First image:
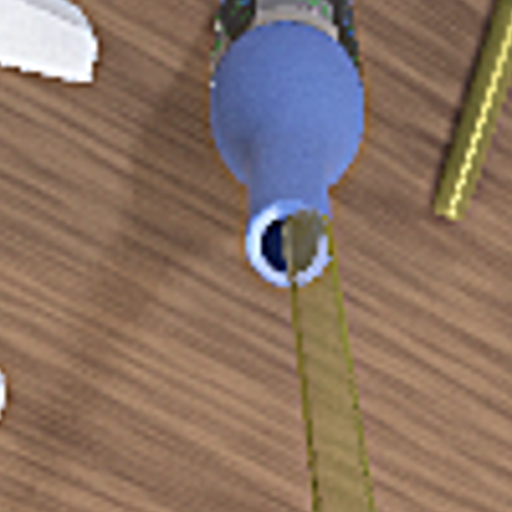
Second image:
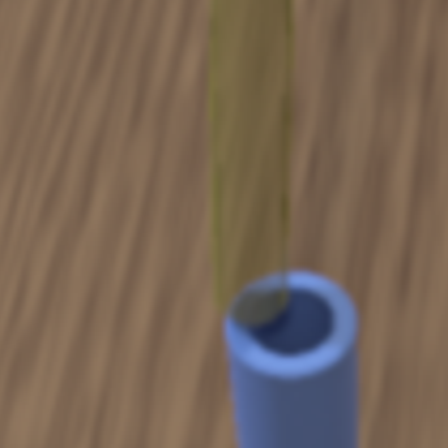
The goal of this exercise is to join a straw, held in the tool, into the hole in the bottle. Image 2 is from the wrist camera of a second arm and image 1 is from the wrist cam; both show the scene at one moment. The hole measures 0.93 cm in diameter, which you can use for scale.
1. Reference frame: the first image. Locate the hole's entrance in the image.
(289, 245)
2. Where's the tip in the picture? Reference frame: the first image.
(307, 231)
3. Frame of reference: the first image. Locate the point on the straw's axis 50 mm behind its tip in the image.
(330, 405)
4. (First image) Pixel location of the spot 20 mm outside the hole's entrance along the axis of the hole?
(289, 298)
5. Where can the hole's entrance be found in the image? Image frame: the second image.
(291, 321)
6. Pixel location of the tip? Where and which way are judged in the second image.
(250, 296)
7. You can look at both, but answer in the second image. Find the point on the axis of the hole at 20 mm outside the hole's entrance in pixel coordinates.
(283, 191)
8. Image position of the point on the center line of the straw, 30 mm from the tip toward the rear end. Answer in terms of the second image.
(251, 71)
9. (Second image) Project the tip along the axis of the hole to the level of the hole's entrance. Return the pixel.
(251, 312)
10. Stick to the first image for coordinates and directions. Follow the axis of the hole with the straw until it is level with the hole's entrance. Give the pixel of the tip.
(307, 224)
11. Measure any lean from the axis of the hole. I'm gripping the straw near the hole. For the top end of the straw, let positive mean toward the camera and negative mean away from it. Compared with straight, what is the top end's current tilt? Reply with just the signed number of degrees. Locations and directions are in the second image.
-4
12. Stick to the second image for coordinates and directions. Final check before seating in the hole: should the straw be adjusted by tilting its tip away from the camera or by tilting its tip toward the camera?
It should be adjusted by tilting its tip 4° away from the camera.
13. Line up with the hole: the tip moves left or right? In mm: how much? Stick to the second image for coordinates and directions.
Right, 4.1 mm
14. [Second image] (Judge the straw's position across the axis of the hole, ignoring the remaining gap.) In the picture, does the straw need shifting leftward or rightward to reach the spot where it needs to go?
It needs shifting rightward.
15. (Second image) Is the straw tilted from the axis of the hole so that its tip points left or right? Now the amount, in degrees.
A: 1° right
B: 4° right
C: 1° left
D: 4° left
D
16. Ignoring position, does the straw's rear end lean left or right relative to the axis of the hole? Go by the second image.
Right
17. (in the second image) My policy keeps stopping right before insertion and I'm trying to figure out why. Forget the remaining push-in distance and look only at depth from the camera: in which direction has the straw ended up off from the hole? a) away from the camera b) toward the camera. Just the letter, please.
a
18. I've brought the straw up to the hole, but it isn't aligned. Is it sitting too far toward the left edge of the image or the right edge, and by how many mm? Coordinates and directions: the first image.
The right edge, 2.9 mm
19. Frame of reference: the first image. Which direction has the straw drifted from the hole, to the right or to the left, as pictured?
It has drifted to the right.
